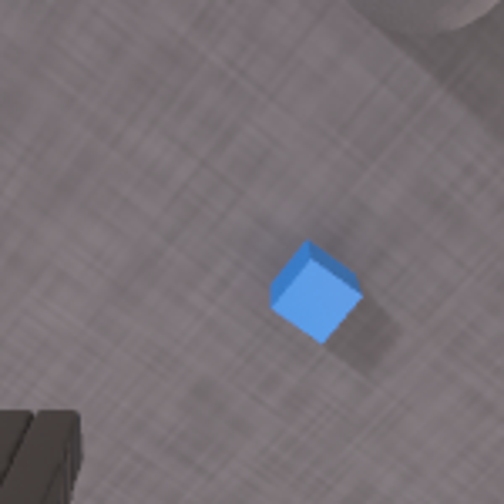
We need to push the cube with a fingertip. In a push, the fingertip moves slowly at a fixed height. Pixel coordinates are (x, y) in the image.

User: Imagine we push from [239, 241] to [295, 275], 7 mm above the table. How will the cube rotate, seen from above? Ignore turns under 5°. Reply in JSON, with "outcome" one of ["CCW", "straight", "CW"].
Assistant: {"outcome": "straight"}
